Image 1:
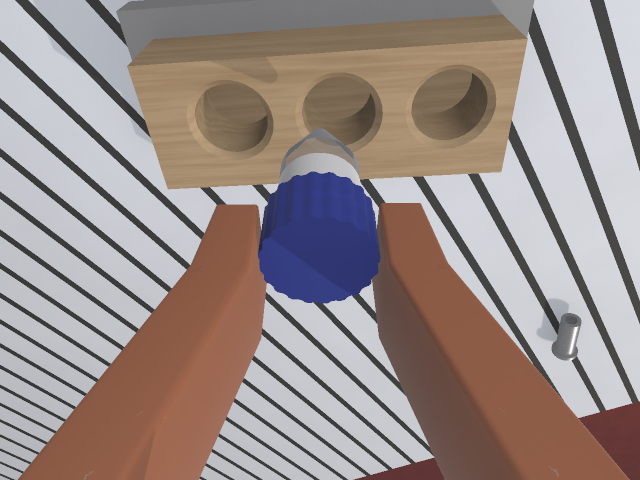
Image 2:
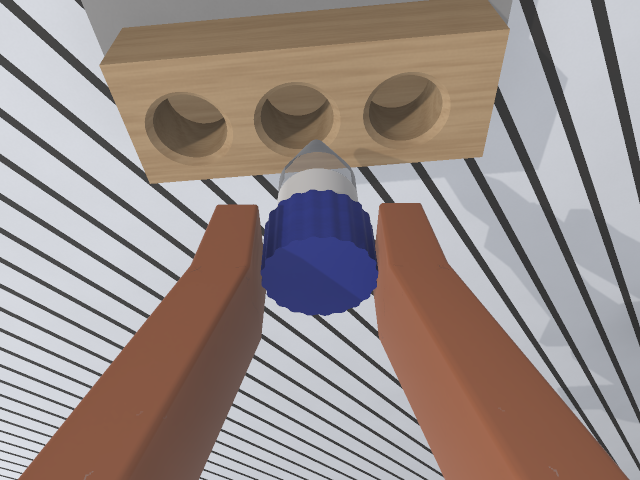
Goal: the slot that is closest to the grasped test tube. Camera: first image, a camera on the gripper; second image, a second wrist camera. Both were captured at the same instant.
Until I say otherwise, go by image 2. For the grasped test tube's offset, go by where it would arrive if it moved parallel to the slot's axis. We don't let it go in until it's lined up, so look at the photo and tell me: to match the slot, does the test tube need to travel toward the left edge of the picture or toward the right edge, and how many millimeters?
Toward the left edge, 5.3 mm

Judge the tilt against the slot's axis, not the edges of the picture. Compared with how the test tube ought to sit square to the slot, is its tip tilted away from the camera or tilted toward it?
Away from the camera

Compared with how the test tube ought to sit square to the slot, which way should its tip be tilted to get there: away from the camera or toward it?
Toward it

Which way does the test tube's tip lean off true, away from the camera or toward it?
Away
